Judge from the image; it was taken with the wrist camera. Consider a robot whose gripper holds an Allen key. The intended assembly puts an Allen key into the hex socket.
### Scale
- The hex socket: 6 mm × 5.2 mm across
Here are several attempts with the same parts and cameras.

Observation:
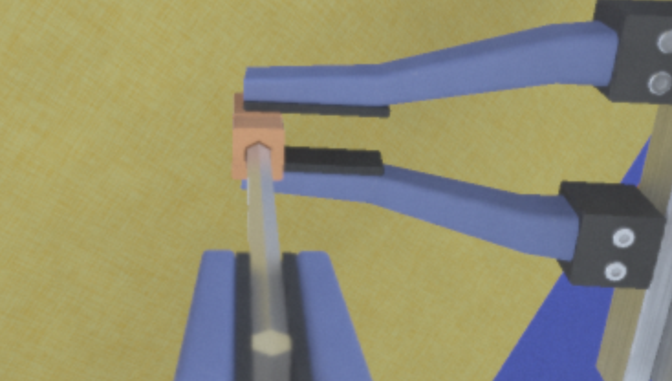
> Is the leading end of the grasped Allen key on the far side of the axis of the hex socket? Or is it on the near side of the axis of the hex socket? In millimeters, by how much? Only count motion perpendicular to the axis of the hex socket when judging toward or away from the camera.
0.0 mm

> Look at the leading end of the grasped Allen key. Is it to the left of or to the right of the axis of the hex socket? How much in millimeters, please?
0.0 mm

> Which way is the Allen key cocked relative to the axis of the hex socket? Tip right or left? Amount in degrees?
0°
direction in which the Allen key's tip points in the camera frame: [-0.03, -0.39, 0.92]

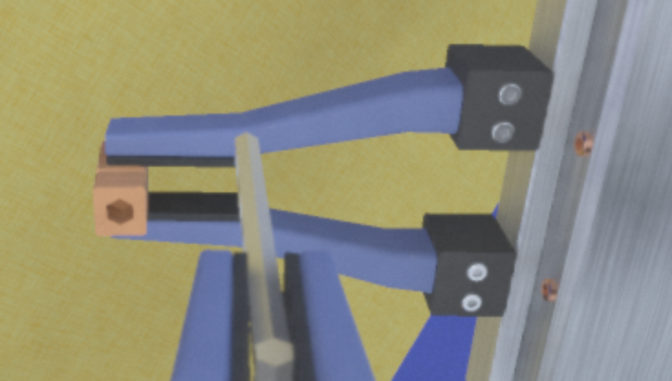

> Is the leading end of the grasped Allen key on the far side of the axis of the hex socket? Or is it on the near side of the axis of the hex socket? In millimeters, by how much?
near side, 13.9 mm

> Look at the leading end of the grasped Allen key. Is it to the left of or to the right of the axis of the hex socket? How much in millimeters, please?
right, 25.2 mm

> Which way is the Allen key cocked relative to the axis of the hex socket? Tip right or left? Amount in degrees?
right, 2°
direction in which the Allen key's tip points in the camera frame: [-0.07, -0.44, 0.89]
